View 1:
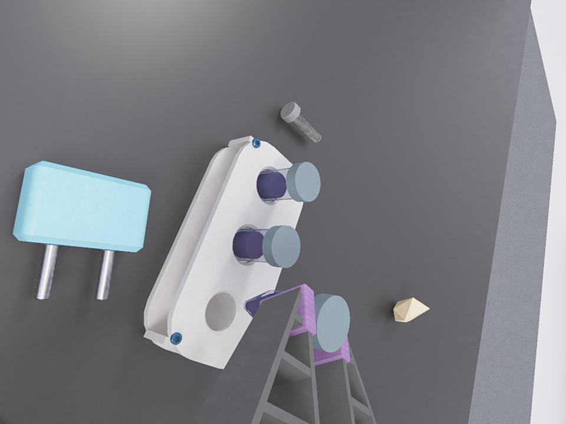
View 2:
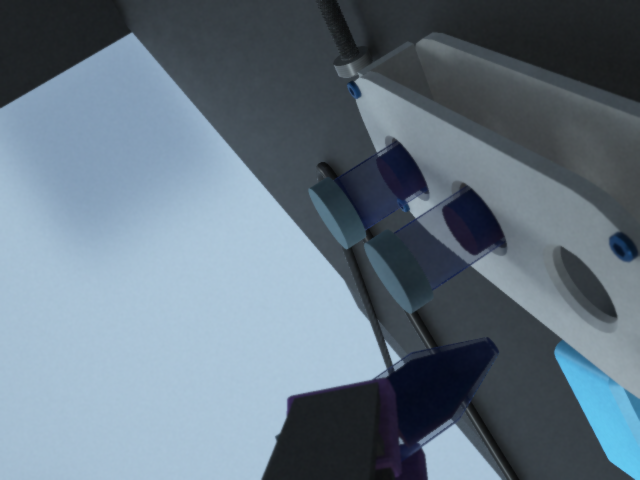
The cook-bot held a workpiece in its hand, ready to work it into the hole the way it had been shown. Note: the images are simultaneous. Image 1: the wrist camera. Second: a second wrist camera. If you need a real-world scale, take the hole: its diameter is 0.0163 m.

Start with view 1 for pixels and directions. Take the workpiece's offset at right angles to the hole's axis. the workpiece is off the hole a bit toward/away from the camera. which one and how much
toward, 3.6 mm
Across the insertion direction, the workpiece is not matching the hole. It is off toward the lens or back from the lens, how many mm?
Toward the lens, 3.6 mm.
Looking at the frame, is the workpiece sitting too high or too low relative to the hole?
Too high
